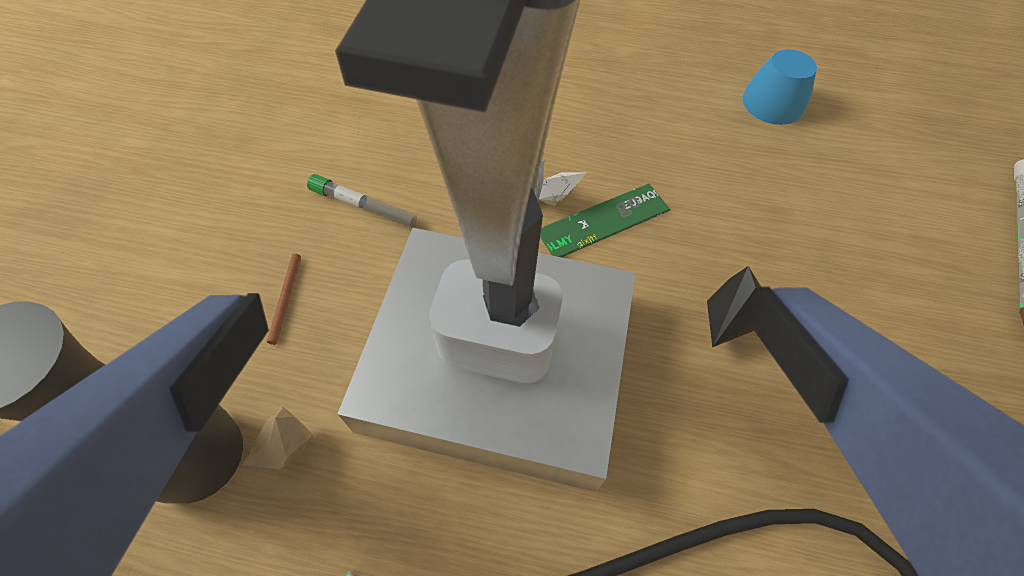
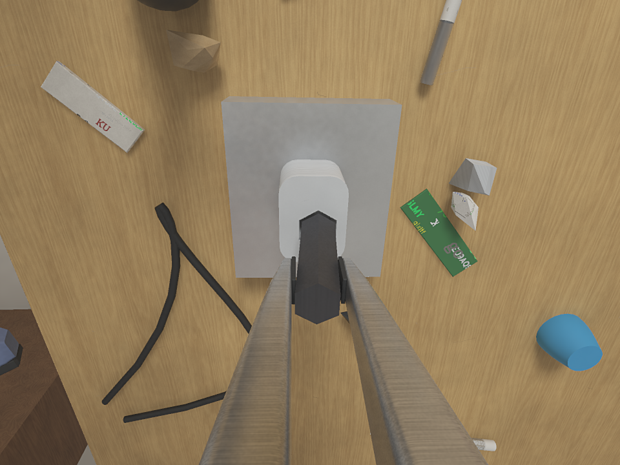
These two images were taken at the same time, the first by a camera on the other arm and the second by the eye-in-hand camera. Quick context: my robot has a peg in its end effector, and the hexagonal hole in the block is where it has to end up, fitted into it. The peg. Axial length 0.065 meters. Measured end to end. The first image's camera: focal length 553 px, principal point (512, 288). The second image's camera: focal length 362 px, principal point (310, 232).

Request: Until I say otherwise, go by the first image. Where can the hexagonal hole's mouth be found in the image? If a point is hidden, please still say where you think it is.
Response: (511, 301)
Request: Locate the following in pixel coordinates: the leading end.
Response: (507, 296)
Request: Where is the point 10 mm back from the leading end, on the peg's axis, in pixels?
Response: (507, 286)
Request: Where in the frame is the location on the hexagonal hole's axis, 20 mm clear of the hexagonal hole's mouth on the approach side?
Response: (511, 277)
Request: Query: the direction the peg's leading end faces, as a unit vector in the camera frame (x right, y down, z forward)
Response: [-0.02, 0.44, 0.90]
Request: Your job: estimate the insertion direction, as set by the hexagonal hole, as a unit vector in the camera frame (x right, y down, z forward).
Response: [-0.01, 0.50, 0.86]
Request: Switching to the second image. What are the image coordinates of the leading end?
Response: (318, 230)
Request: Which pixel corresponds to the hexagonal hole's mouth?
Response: (317, 230)
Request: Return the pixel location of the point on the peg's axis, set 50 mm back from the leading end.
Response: (317, 282)
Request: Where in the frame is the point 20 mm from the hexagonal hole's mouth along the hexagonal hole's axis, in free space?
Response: (320, 247)
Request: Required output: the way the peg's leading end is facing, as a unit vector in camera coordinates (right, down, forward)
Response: [0.02, -0.47, 0.88]
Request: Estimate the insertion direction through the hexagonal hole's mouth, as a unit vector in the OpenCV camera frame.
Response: [-0.04, -0.44, 0.89]
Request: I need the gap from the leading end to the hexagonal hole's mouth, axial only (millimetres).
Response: 3.5 mm
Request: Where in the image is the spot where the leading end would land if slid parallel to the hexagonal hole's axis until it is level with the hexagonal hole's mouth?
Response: (317, 227)
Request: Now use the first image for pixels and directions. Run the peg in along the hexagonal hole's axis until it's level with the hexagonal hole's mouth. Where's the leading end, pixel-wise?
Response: (507, 300)
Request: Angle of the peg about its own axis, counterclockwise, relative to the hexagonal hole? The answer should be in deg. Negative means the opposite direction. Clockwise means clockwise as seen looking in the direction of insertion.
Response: 0
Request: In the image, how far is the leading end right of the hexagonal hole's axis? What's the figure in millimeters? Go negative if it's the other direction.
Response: -1.7
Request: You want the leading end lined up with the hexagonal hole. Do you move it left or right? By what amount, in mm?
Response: Right, 1.7 mm
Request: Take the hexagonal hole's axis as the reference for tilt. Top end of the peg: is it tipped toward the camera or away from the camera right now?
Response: toward
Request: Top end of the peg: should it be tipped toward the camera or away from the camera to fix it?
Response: away
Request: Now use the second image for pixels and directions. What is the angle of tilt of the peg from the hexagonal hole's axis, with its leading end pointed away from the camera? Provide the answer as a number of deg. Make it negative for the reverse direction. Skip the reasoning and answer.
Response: -1
